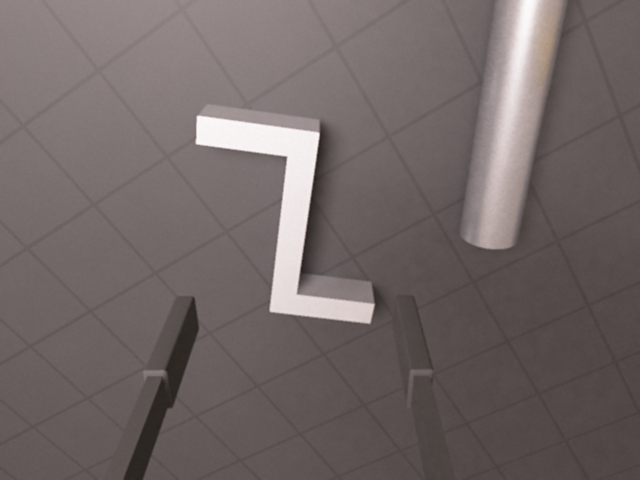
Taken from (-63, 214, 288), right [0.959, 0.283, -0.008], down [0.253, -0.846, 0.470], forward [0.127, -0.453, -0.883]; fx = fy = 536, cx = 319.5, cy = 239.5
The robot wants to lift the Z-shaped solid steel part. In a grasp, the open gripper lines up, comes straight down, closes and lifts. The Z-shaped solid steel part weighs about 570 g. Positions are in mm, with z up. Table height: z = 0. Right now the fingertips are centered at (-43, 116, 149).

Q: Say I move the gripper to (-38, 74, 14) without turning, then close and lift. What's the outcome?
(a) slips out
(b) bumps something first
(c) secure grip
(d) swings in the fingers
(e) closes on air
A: c

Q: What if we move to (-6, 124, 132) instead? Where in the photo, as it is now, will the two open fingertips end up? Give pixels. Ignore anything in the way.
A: (318, 289) and (497, 288)

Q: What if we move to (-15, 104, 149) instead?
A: (275, 359) and (462, 359)

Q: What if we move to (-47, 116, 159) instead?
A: (180, 329) and (386, 328)

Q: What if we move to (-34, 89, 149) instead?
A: (211, 381) and (393, 380)
